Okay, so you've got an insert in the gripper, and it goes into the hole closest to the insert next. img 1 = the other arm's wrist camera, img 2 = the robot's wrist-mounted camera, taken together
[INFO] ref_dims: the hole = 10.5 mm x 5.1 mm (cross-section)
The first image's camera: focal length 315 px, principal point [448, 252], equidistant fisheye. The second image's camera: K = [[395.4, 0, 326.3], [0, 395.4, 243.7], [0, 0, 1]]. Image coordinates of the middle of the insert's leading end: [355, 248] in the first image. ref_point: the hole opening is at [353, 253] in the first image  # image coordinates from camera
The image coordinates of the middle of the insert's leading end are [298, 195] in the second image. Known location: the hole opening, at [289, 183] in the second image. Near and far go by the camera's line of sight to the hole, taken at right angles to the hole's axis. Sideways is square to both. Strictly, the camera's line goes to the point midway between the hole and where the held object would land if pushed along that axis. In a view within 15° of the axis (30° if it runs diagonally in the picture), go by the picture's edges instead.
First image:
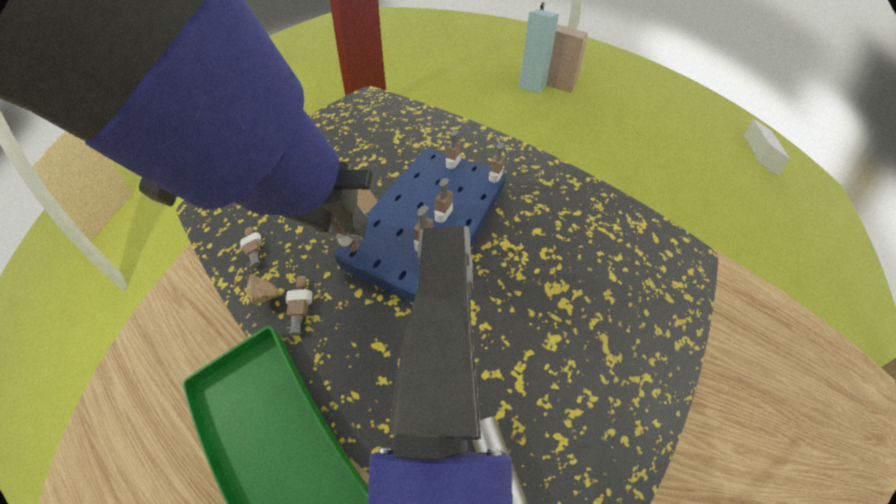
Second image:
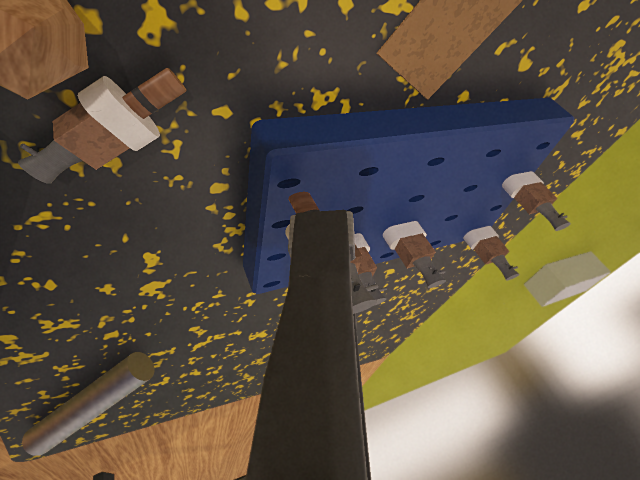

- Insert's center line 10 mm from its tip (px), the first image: [352, 240]
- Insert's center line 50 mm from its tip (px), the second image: [351, 289]
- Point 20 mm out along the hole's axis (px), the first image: [348, 239]
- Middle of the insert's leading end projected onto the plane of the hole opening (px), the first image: [356, 251]
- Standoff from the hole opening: 6 mm
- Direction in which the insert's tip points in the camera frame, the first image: [0.05, 0.62, 0.79]
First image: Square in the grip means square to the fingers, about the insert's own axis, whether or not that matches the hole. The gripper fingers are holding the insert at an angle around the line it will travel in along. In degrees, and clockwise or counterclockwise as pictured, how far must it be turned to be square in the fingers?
15 degrees, counterclockwise
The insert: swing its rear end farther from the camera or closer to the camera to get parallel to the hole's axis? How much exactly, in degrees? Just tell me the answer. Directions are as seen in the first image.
Closer, 3 degrees
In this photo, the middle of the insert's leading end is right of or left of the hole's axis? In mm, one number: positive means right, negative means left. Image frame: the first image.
+4
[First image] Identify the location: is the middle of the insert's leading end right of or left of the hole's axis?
Right
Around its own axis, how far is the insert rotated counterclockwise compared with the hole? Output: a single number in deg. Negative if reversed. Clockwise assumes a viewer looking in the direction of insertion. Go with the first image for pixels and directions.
+3
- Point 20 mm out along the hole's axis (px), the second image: [306, 218]
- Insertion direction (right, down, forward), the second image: [-0.40, -0.76, 0.52]
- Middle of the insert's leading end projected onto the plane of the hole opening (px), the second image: [294, 186]
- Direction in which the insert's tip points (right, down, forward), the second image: [-0.41, -0.72, 0.56]
